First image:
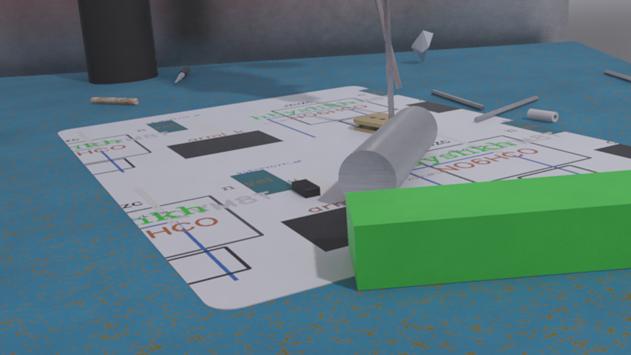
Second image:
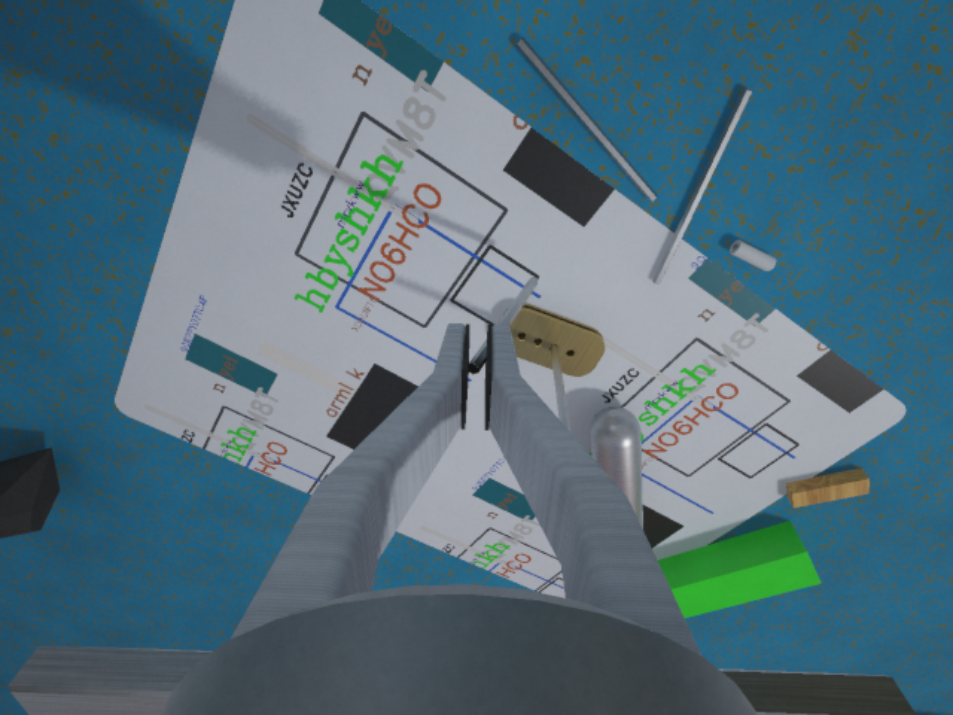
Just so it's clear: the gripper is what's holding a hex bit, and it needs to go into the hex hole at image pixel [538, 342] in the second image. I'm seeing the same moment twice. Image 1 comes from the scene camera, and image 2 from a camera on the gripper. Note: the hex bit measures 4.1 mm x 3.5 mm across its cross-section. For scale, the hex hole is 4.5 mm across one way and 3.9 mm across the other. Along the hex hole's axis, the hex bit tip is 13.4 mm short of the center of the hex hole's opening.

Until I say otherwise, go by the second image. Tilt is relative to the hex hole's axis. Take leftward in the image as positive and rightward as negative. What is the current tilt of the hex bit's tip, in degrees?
-14°

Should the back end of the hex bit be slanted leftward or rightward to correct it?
It should be slanted rightward.

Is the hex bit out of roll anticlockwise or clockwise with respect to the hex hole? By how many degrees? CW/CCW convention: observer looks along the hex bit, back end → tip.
Unclear from this view: somewhere between 7 deg clockwise and 44 deg anticlockwise. I'd look again from closer, or from another side.

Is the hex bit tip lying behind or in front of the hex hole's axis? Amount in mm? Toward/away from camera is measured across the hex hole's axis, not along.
40.9 mm in front

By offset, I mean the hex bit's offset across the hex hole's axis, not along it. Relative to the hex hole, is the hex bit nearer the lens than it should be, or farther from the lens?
Nearer

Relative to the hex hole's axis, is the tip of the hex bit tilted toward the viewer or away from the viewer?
Away

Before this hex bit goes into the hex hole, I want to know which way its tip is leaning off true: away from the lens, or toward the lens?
Away from the lens
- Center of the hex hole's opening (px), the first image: (382, 119)
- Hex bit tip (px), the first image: (399, 88)
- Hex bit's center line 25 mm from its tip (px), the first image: (390, 53)
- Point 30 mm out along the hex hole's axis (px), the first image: (380, 74)
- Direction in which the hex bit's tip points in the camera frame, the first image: [0.24, 0.97, 0.04]
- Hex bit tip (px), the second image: (534, 280)
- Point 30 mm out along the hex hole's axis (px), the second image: (541, 378)
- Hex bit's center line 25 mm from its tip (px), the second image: (520, 300)
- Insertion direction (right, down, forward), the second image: [0.05, -0.57, 0.82]
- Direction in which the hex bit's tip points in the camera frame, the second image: [0.31, -0.45, 0.84]
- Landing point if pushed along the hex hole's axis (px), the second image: (532, 267)
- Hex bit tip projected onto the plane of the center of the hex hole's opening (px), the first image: (400, 106)

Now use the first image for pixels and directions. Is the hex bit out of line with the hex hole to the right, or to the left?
right

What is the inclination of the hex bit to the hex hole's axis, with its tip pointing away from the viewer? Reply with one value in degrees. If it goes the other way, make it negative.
-12

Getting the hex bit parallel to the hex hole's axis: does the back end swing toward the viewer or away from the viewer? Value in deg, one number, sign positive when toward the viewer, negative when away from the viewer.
12
